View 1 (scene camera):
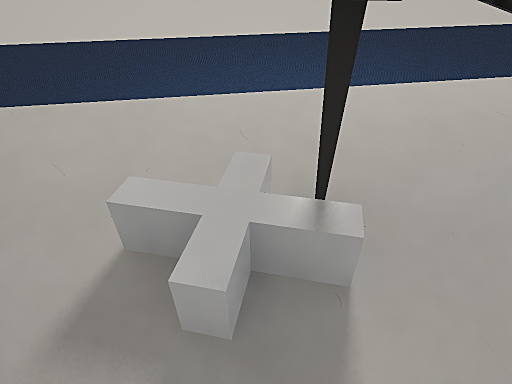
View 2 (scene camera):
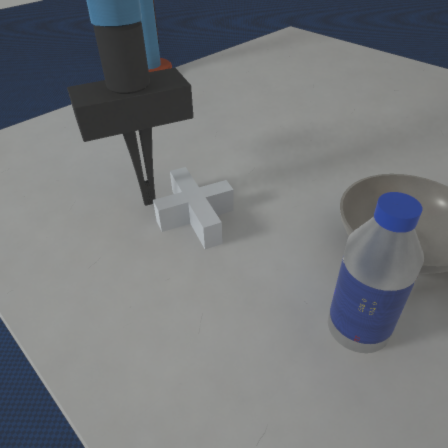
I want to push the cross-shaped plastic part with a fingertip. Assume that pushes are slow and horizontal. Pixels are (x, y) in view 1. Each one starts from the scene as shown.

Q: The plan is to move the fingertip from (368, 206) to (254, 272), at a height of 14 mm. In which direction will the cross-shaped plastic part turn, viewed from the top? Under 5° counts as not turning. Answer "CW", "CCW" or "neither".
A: CW

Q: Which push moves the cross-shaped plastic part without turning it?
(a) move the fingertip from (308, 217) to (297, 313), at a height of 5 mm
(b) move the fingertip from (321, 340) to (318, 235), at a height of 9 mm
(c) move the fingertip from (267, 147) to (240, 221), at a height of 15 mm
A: (c)

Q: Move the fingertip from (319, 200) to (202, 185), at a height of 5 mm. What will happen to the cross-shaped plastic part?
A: It slides, and turns counterclockwise by about 40° (seen from above).

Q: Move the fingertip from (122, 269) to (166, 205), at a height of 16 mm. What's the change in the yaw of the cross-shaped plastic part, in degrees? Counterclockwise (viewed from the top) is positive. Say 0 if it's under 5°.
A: -25

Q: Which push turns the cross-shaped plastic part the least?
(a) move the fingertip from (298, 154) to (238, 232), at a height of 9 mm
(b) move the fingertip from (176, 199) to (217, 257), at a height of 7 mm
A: (a)

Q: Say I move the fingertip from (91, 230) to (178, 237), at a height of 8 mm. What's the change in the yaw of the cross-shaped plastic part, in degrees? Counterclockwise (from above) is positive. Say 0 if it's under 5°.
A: 0

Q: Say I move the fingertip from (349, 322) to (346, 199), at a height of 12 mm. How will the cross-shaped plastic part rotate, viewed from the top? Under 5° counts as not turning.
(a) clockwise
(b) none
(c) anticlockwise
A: c

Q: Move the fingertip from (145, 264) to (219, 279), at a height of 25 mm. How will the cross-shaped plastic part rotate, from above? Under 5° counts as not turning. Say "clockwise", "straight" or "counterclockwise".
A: counterclockwise

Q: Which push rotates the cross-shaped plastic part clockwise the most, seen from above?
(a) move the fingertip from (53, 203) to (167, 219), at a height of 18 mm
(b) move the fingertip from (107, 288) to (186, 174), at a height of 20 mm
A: (b)

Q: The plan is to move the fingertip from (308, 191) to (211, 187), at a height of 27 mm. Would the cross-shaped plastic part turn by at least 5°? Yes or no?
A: Yes
